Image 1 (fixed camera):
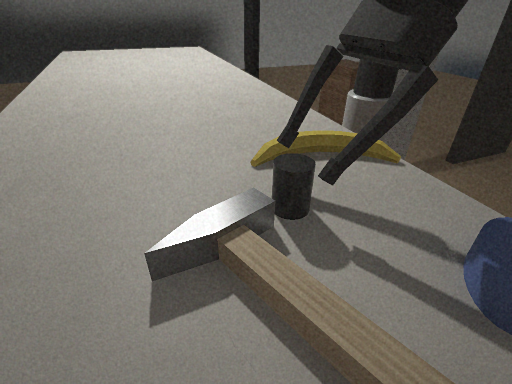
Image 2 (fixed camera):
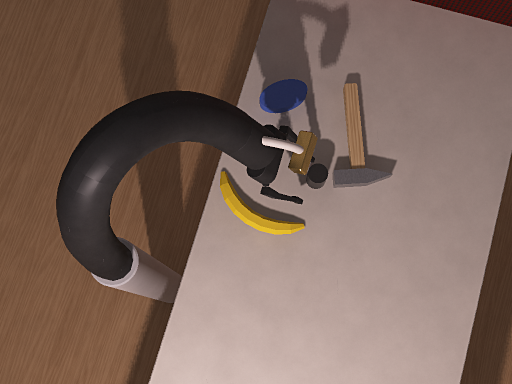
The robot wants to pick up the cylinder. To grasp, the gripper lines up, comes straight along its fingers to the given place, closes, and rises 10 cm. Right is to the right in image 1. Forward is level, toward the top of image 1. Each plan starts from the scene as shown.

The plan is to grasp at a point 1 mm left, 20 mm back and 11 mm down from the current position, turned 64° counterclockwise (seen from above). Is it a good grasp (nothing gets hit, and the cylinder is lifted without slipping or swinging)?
Yes

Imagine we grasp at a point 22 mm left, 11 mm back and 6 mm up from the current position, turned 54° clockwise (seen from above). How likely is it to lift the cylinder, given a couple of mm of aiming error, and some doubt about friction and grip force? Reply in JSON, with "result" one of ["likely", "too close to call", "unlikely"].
{"result": "too close to call"}

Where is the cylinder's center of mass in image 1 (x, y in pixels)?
[292, 186]

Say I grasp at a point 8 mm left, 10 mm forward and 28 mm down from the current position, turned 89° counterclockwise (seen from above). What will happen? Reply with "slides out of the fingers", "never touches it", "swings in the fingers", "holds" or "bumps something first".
never touches it

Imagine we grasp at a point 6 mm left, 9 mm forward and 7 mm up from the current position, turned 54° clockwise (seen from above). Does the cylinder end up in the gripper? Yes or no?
No

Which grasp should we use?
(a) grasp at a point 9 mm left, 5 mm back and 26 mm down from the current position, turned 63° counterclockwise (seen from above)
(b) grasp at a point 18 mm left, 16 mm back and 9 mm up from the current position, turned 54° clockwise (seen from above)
(b)

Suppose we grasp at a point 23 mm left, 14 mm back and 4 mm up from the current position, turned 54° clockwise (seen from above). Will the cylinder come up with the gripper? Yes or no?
Yes

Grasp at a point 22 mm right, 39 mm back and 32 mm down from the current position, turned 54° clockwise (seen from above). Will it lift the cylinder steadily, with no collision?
No.

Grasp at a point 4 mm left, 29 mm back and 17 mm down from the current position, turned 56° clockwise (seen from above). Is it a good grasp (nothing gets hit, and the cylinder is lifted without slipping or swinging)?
Yes.

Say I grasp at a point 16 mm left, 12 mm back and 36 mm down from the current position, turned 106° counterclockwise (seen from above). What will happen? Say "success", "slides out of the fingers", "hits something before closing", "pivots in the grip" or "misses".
hits something before closing

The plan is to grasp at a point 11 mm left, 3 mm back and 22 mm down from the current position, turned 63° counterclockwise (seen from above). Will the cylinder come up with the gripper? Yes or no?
No

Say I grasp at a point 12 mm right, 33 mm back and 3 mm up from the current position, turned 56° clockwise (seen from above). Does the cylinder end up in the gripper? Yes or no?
No

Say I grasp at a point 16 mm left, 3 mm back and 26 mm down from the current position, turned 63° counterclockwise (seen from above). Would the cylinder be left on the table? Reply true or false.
true
